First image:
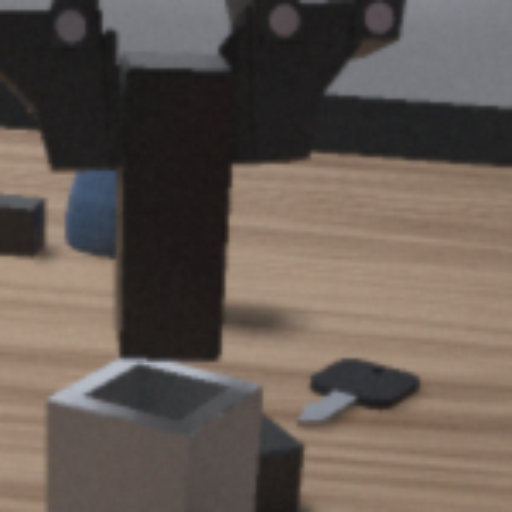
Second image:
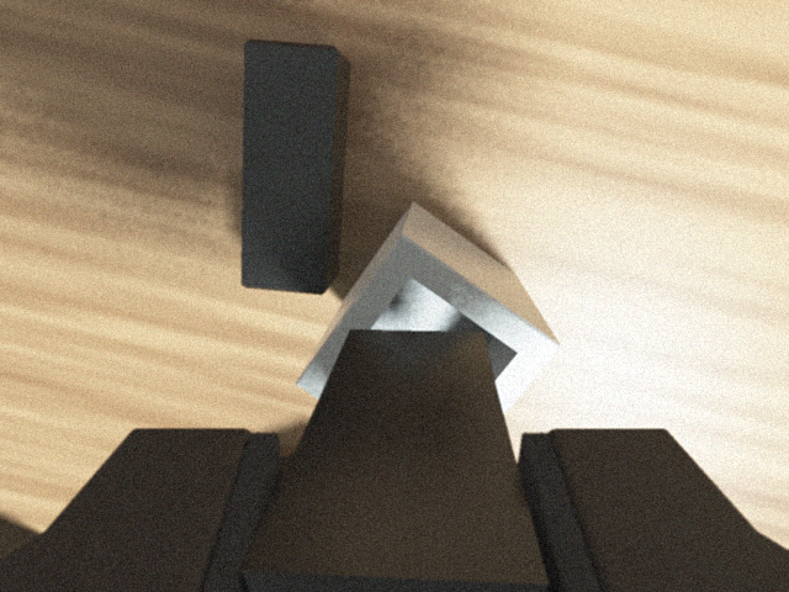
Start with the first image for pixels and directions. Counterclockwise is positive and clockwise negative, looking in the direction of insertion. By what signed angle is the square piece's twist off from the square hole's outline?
+35°
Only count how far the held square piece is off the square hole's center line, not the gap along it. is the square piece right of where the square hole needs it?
yes
